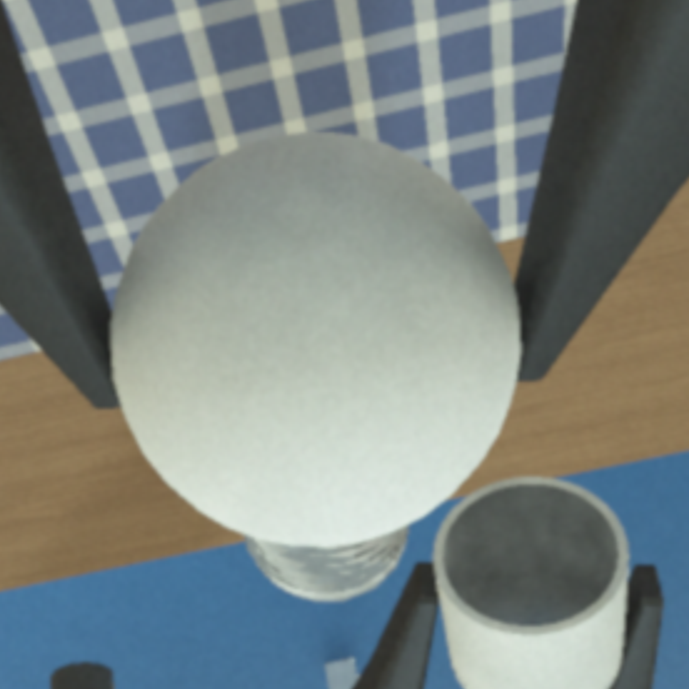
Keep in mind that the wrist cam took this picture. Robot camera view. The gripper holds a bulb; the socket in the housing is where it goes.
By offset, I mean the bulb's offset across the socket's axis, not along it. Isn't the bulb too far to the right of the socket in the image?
No

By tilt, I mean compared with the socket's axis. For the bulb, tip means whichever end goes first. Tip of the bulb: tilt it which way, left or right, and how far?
7° to the right

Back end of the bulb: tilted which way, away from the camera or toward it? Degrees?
Toward the camera, 16°

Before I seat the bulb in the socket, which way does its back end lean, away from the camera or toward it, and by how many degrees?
Toward the camera, by 16 degrees.

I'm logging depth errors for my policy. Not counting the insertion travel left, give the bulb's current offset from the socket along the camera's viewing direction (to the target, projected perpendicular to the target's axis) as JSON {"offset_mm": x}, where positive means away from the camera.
{"offset_mm": 4.2}

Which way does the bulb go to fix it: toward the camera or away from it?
Toward the camera, 4.2 mm.

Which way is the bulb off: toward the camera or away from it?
Away from the camera, 4.2 mm.
